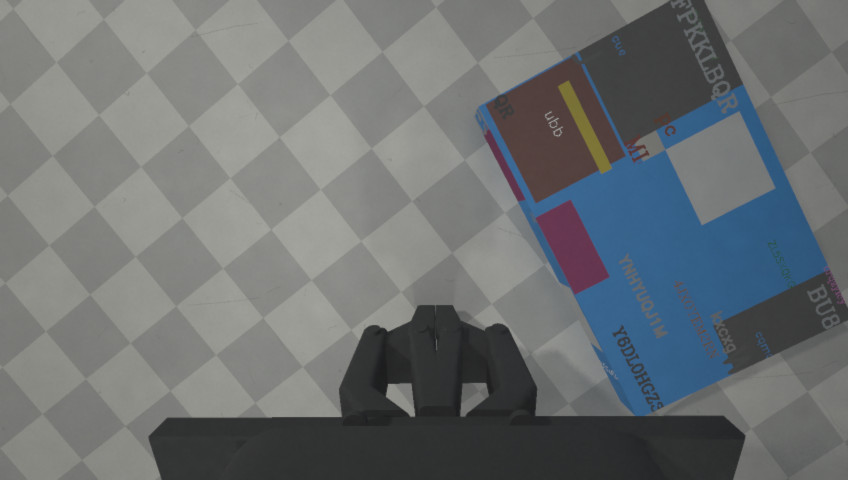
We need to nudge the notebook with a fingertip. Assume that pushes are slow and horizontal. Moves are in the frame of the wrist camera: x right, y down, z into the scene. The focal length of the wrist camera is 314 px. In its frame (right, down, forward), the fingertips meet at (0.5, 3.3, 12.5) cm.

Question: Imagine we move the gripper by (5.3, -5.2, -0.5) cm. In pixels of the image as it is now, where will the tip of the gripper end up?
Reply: (575, 188)

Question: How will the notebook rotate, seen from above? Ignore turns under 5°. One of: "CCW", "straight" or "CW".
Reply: CW

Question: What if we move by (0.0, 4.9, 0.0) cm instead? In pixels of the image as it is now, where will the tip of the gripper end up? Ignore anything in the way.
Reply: (435, 444)
